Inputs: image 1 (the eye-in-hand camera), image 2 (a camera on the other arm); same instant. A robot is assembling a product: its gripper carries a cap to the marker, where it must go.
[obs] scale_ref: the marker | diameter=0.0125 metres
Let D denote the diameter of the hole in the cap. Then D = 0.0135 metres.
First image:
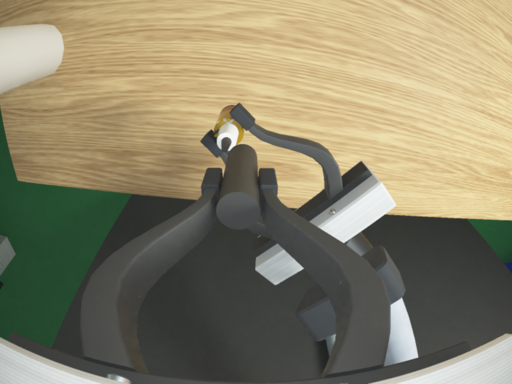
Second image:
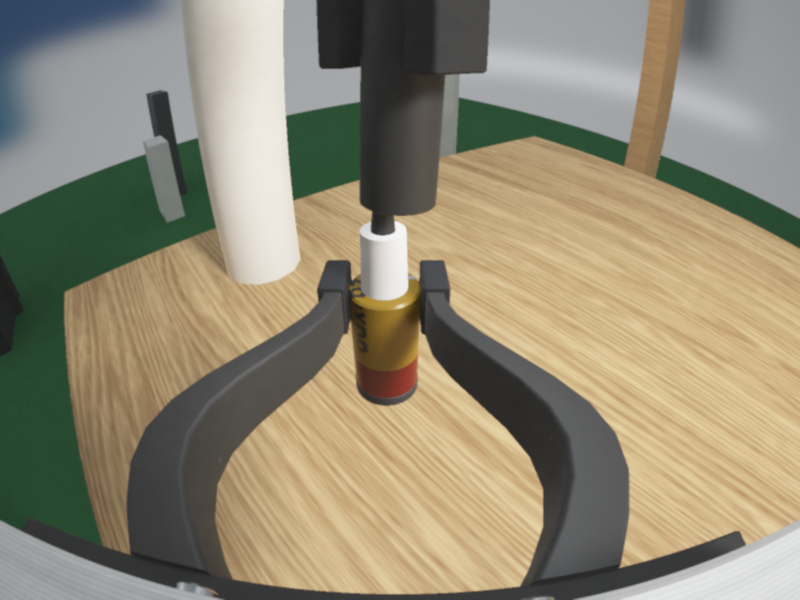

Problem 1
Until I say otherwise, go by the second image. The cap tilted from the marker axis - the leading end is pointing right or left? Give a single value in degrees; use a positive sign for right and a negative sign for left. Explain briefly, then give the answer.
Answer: Leading end at (397, 201)
20 mm back along its center line: (401, 106)
If it were straight, that would be at (397, 107)
The difference has a component of 4.1 px right
At about 5.26 px/mm, that's 4.1 / 5.26 = 0.8 mm
Its rear end leans asin(0.8 / 20) = 2° that way, so its leading end points left
Final answer: -2
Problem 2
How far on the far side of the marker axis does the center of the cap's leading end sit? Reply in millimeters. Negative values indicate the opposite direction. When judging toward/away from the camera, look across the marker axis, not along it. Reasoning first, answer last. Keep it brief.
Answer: The second image: leading end at (397, 201), marker at (382, 187)
The first image: leading end at (242, 157), marker at (224, 149)
Let g be the gap along the axis, d the offset away from the second image's camera, and s the offset to the right in the second image
s ≈ 3.3 mm
In the second image it looks -3.1 mm out along the axis: 0.93 g + 0.36 d - 0.01 s = -3.1
In the first image it looks 10.4 mm across the axis (right is positive): -0.86 d + 0.51 s = 10.4
Solving: g = 0.6 mm, d = -10.1 mm
Final answer: -10.1
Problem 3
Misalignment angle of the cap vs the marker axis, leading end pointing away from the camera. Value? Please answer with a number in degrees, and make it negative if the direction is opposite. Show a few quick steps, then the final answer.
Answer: Leading end at (397, 201)
20 mm back along its center line: (401, 106)
If it were straight, that would be at (397, 107)
The difference has a component of 0.7 px farther from the camera
At about 0.86 px/mm, that's 0.7 / 0.86 = 0.8 mm
Its rear end leans asin(0.8 / 20) = 2° that way, so its leading end points closer to the camera
Final answer: -2
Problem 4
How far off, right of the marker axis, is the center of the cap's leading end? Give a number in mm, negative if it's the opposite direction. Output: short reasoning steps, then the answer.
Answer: Leading end at (397, 201), marker at (382, 187)
Gap along the axis ≈ 0.6 mm
Pushed straight on, it lands at (397, 204)
Its miss has a component of 15.2 px right
Scale that way ≈ 4.56 px/mm
Offset = 15.2 / 4.56 = 3.3 mm
Final answer: 3.3
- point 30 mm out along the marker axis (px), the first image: (218, 174)
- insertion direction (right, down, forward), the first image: [-0.02, -0.51, 0.86]
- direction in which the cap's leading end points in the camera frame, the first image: [-0.02, -0.46, 0.89]
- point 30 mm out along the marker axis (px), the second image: (380, 56)
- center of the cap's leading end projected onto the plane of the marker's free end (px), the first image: (242, 157)
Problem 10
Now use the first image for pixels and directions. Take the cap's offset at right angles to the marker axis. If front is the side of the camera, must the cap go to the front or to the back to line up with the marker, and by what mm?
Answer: To the front, 3.2 mm.
